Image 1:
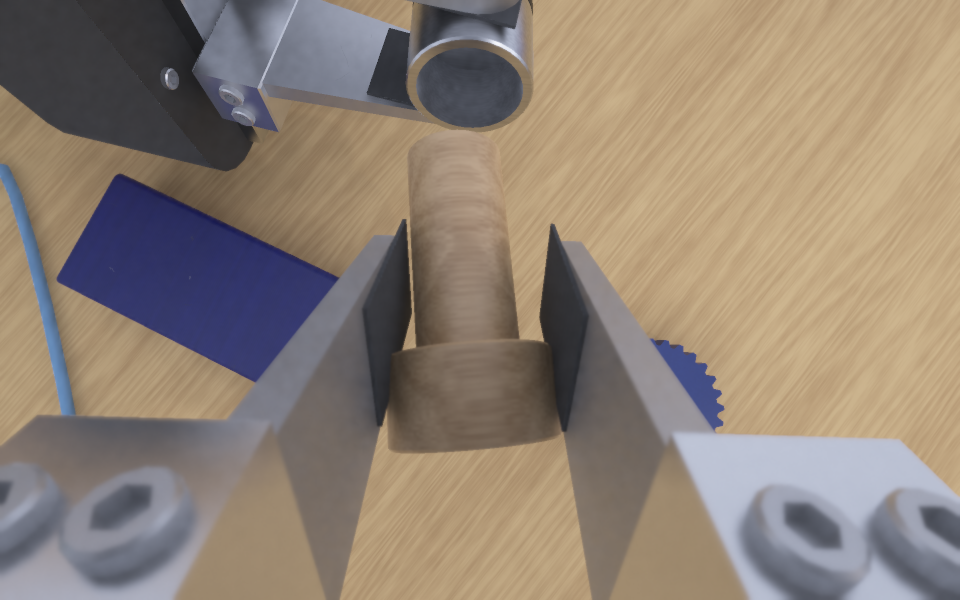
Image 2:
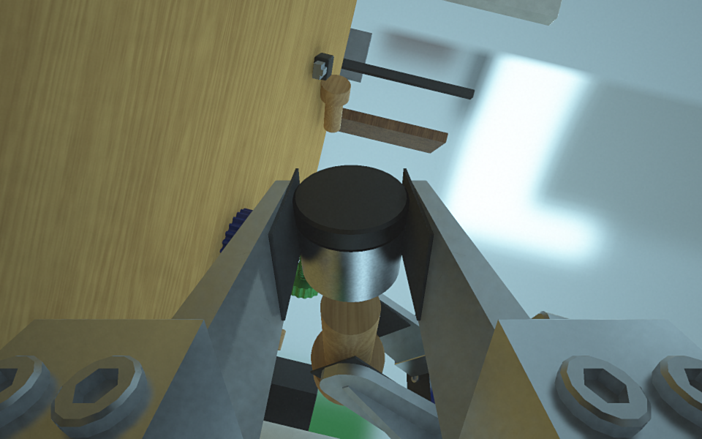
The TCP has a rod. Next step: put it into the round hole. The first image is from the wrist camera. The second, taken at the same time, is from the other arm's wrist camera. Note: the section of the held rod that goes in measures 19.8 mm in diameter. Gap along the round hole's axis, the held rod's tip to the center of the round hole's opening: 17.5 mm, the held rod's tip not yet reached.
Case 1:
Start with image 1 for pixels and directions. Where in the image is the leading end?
x=453, y=158
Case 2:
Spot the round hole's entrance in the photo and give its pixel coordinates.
x=469, y=92
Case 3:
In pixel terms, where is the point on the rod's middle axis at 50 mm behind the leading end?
x=472, y=397
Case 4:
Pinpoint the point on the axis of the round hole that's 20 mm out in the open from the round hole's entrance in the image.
x=466, y=169
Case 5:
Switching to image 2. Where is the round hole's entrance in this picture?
x=351, y=262
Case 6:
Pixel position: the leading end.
x=350, y=305
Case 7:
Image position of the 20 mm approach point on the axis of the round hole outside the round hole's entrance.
x=351, y=302
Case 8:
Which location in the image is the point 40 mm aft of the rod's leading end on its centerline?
x=348, y=352
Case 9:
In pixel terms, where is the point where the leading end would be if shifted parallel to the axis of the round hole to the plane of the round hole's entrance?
x=350, y=269
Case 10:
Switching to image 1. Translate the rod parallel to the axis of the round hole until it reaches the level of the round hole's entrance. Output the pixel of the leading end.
x=457, y=91
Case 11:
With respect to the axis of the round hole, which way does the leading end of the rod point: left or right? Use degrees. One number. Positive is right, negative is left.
-6.5
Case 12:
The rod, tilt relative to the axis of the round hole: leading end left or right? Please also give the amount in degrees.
Left, 6.5 degrees
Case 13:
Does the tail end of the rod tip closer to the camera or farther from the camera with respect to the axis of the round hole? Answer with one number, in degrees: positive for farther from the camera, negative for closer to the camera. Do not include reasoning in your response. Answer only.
1.9
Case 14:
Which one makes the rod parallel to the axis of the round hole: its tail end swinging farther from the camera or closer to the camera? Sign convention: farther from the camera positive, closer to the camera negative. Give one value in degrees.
-1.9
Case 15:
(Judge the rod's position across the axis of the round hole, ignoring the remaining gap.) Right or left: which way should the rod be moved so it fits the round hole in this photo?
right
